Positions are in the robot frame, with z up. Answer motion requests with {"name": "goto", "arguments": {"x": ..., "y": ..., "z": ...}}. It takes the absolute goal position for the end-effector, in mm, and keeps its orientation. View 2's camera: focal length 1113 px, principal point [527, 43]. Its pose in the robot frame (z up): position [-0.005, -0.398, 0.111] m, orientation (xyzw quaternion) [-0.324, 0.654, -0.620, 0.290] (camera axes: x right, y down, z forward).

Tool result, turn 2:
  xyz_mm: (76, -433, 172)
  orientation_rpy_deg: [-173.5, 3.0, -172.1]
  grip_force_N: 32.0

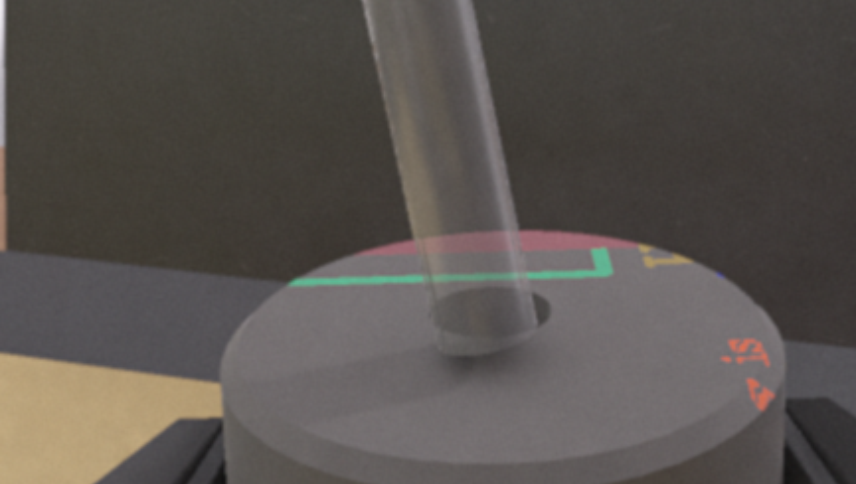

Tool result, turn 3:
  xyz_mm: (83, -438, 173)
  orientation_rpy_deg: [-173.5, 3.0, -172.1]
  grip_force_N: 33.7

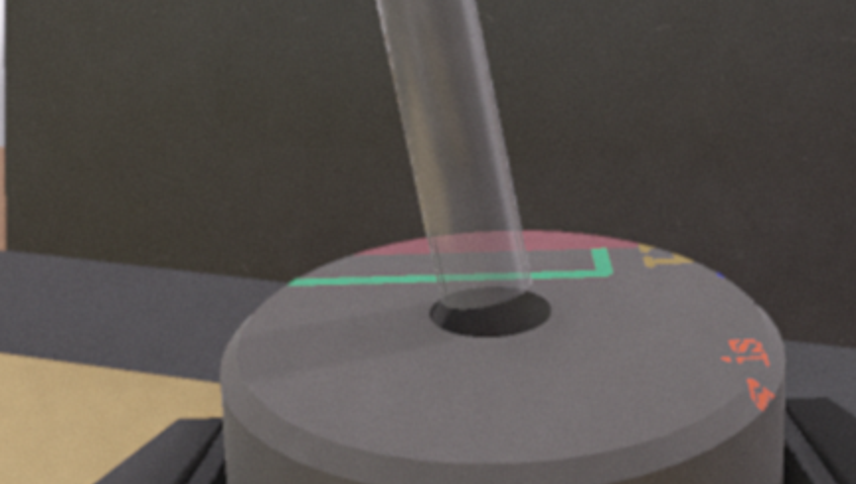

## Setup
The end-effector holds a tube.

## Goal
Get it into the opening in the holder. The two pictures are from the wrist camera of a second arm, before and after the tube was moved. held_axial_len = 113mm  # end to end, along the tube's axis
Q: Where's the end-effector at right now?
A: (83, -438, 173)
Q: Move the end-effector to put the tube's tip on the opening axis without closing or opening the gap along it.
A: {"name": "goto", "arguments": {"x": 83, "y": -438, "z": 173}}
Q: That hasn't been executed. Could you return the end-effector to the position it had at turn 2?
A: {"name": "goto", "arguments": {"x": 76, "y": -433, "z": 172}}
